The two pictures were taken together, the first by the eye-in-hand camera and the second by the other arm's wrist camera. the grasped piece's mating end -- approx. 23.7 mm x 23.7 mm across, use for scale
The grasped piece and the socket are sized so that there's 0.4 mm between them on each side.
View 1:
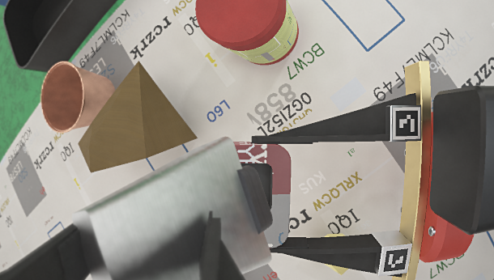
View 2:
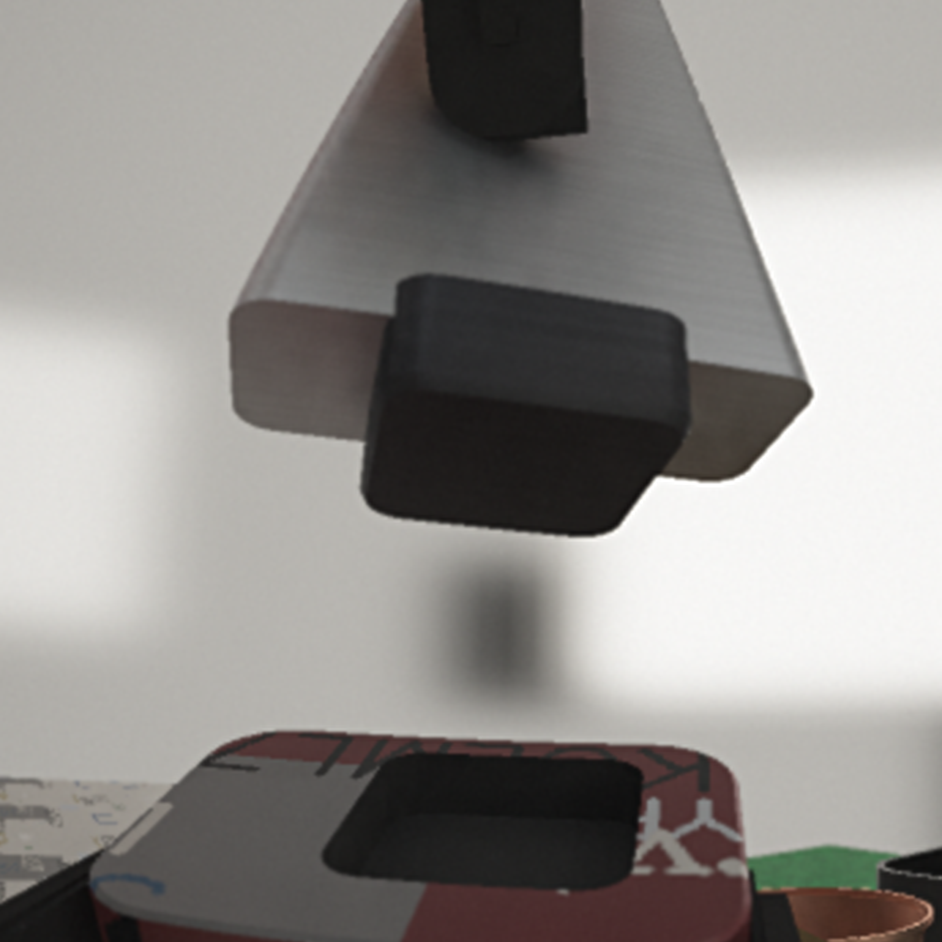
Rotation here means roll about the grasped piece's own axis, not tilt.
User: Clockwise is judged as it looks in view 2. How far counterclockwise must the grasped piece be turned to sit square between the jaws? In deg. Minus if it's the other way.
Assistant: 22
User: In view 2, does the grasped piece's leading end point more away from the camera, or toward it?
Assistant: Toward
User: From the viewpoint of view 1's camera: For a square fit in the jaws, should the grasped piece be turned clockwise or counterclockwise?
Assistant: Clockwise
